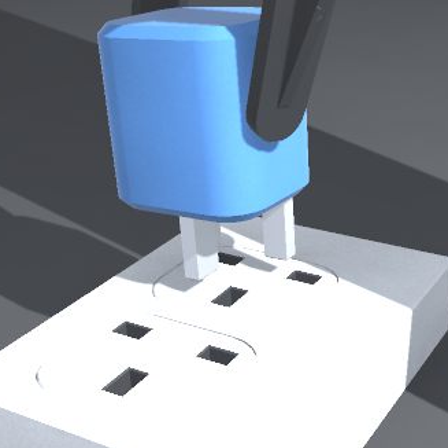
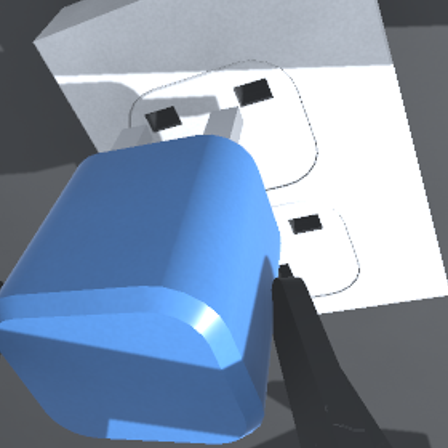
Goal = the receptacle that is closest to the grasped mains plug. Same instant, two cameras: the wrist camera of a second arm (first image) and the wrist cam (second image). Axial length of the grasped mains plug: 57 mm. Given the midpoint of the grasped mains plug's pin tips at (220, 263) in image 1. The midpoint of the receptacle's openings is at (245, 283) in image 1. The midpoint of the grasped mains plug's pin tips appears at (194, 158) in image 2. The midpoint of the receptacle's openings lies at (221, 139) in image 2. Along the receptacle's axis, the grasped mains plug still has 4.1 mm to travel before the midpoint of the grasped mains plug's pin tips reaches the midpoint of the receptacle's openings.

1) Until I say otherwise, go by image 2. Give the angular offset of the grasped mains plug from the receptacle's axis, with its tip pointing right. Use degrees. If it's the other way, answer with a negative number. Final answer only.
4.7
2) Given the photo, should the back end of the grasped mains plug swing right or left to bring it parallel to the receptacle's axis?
right
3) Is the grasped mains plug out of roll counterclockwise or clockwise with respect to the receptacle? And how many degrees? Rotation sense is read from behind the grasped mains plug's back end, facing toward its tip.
3.3 degrees clockwise
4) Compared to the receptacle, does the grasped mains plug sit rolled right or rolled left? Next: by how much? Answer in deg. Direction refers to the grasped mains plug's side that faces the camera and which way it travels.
3.3 degrees right
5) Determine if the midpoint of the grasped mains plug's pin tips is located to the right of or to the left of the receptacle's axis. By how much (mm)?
5 mm left
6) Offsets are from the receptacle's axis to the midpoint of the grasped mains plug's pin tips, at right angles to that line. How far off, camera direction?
4 mm too far from the camera.
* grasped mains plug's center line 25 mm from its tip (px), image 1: (212, 162)
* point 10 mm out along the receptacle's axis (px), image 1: (244, 245)
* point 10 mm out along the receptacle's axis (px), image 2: (218, 165)
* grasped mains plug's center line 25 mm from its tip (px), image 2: (169, 232)
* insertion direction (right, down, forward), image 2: [0.15, -0.55, 0.82]
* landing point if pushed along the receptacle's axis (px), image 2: (196, 148)
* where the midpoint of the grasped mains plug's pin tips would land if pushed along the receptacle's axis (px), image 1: (221, 278)
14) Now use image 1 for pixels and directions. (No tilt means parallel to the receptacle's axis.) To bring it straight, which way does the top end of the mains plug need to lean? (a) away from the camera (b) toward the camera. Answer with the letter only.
b
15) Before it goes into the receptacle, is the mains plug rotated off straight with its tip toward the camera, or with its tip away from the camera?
It's rotated with its tip toward the camera.
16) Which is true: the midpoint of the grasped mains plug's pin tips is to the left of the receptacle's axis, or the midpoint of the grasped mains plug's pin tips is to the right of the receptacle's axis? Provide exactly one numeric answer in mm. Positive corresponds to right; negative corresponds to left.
-6
